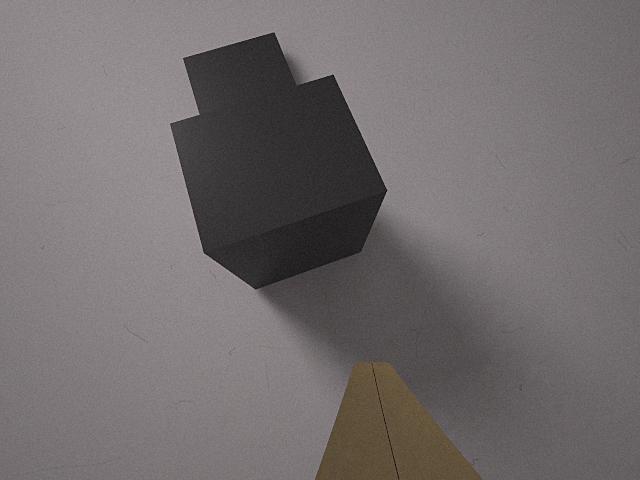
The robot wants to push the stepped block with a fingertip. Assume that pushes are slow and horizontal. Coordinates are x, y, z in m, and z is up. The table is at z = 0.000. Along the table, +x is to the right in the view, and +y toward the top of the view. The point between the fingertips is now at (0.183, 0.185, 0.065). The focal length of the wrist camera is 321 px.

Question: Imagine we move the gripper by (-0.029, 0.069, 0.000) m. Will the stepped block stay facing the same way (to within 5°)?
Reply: Yes
